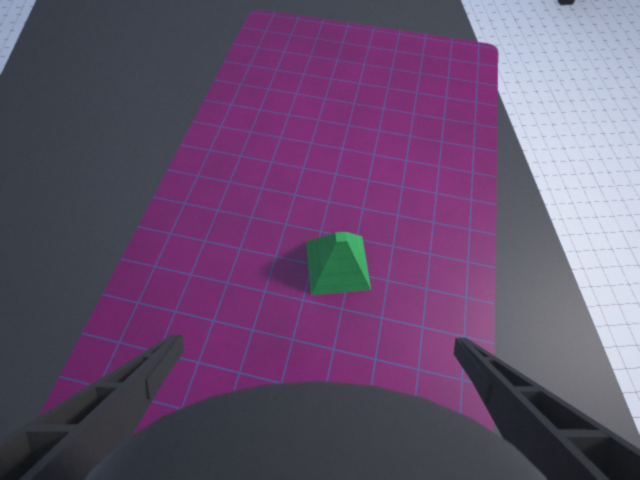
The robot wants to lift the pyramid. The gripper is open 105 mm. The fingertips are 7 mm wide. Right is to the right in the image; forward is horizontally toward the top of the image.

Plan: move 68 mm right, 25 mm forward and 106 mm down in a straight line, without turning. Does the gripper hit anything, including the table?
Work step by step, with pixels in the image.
Path of the gripper's tip: [318, 344] to [418, 336]
Height above the table: 115 mm to 9 mm
Nothing is in the way.
Answer: No.
